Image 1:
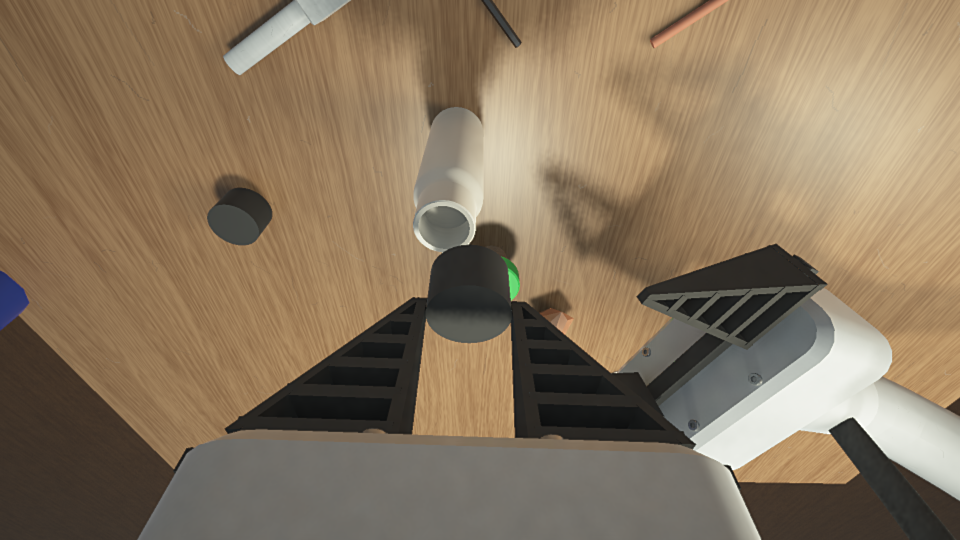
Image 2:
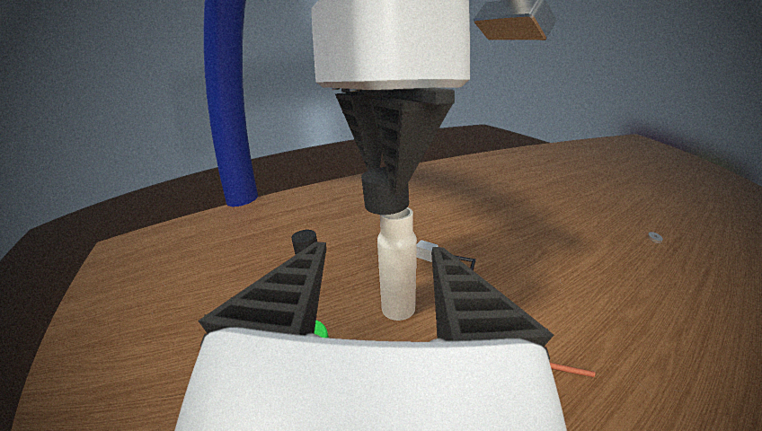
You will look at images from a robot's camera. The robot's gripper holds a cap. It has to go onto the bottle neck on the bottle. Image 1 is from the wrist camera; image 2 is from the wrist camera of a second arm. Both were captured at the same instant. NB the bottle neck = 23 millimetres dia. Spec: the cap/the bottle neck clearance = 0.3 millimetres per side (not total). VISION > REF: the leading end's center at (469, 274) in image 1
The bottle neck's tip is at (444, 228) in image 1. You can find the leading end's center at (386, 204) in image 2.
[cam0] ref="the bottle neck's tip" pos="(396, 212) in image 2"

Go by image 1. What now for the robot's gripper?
Swing the cap's back end 2.3 degrees to the near side, pivoting on its leading end. Shift the cap 10.7 mm left and 10.5 mm to the near side. Then push it straight on.
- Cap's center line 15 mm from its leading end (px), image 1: (469, 305)
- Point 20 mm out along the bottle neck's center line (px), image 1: (439, 262)
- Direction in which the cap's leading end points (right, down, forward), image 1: [0.00, -0.67, 0.74]
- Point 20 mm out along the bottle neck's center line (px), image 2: (395, 185)
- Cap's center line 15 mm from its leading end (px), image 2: (385, 182)
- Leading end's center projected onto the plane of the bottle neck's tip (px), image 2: (387, 221)
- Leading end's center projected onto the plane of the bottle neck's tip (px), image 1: (470, 253)
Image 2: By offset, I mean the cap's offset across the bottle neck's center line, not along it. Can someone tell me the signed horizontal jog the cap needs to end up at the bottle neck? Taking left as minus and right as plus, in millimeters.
+5.9 mm
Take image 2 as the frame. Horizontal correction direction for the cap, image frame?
right
